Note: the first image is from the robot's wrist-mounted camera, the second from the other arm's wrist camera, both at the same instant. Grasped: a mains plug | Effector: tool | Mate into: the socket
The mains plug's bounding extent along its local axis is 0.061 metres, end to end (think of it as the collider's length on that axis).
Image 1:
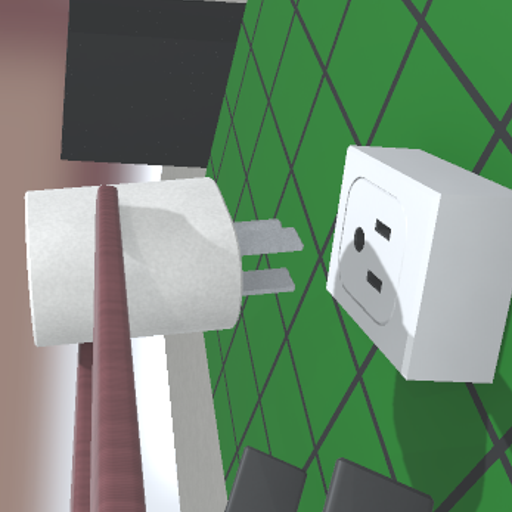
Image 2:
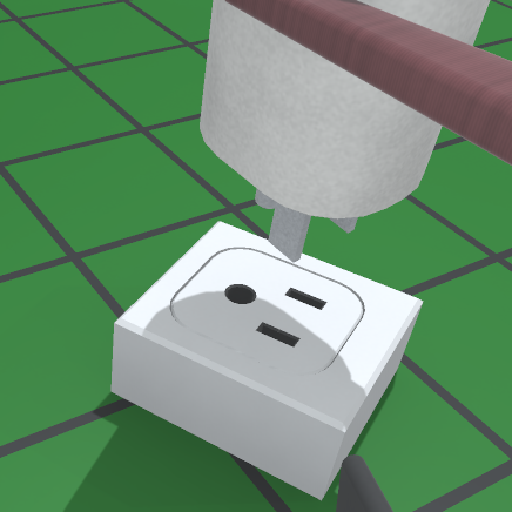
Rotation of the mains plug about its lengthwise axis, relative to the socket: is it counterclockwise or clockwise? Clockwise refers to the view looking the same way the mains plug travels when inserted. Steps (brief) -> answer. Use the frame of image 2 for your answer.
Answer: Across its leading end, its midline runs from (259,195) to (323,247)
Matched to the socket, that would run from (248,202) to (333,238)
So it's rolled about 21° clockwise
So: Clockwise
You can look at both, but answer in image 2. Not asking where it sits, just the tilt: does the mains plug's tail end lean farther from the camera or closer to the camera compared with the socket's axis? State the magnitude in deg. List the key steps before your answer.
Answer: Leading end at (290,220)
30 mm back along its center line: (326,69)
If it were straight, that would be at (326,56)
The difference has a component of 10.9 px closer to the camera
At about 2.76 px/mm, that's 10.9 / 2.76 = 3.9 mm
Its tail end leans asin(3.9 / 30) = 7° that way, so its leading end points farther from the camera
So: Closer, 7°
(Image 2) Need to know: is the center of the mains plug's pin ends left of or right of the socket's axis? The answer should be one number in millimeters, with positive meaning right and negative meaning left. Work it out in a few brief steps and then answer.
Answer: Leading end at (290,220), socket at (267,305)
Gap along the axis ≈ 20.1 mm
Pushed straight in, it lands at (271,306)
Its miss has a component of 4.0 px right
Scale that way ≈ 5.29 px/mm
Offset = 4.0 / 5.29 = 0.8 mm
So: 0.8
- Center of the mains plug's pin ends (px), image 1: (287,244)
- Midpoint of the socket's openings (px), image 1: (369,247)
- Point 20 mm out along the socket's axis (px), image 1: (287,243)
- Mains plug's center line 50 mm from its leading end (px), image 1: (77,262)
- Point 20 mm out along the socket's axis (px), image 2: (286,219)
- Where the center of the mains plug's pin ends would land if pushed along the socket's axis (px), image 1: (370,248)
